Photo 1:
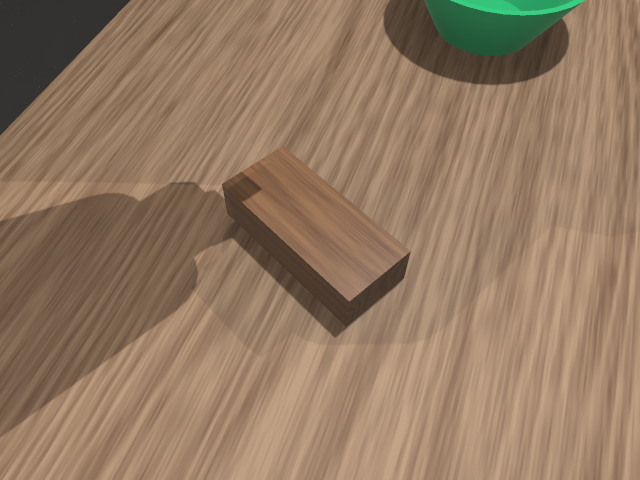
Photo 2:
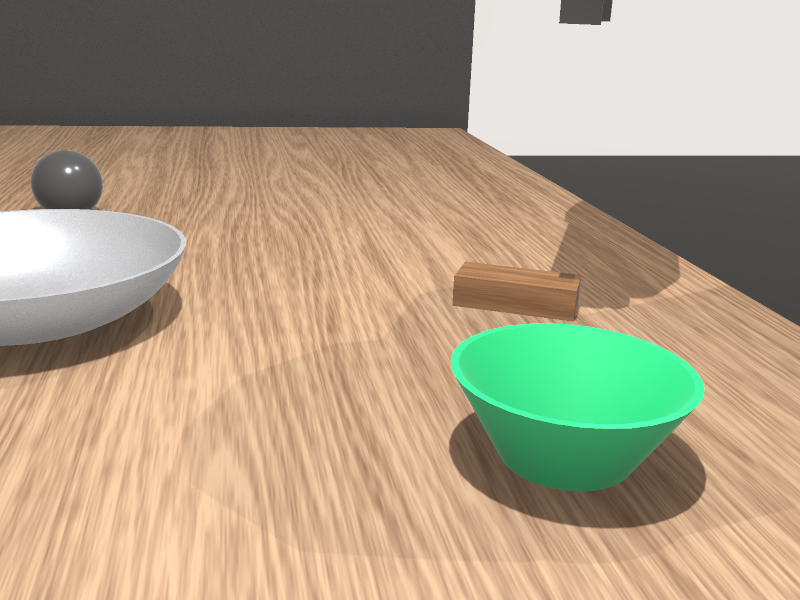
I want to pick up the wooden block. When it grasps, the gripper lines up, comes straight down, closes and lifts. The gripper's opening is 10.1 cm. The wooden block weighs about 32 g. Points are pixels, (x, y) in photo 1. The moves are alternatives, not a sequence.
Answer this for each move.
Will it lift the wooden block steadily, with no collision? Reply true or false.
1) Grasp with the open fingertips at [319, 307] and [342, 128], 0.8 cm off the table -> false
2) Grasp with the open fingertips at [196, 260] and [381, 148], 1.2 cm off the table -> true
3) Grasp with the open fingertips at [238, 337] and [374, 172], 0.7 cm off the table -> true
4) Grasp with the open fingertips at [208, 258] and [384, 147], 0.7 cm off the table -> true
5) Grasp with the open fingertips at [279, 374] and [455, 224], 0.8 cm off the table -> true
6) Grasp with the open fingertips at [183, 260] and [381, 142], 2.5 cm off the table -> false
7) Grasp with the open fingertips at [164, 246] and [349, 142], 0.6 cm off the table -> true
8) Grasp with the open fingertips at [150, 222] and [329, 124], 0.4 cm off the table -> false
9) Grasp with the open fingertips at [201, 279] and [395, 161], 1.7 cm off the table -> true
